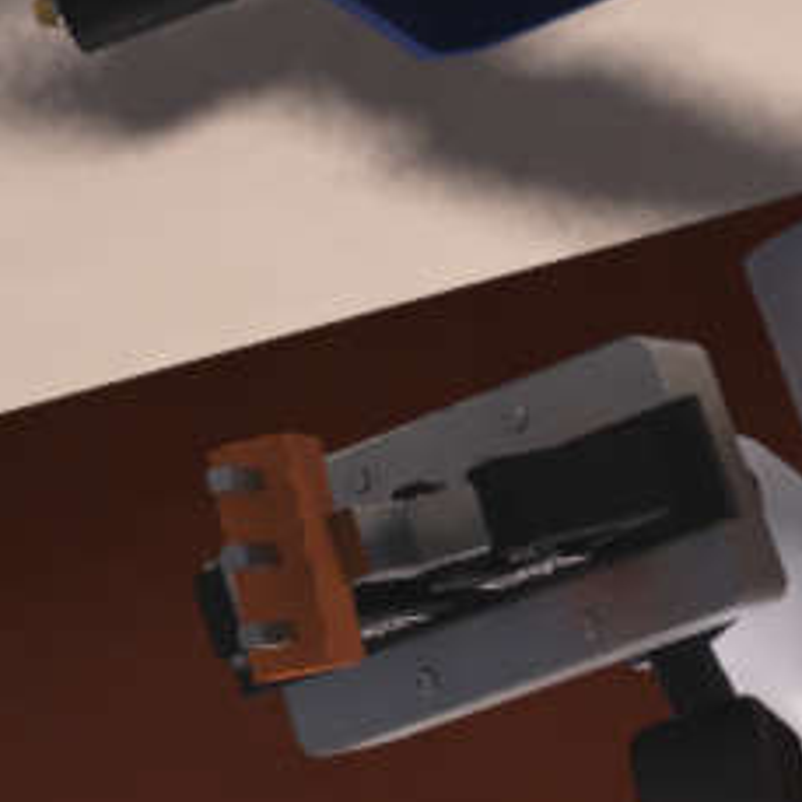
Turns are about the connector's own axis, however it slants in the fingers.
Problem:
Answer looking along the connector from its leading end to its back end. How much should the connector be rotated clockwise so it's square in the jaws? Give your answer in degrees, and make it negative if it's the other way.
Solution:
-7.4
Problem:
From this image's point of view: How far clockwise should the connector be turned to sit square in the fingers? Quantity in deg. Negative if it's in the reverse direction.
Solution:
-7.4
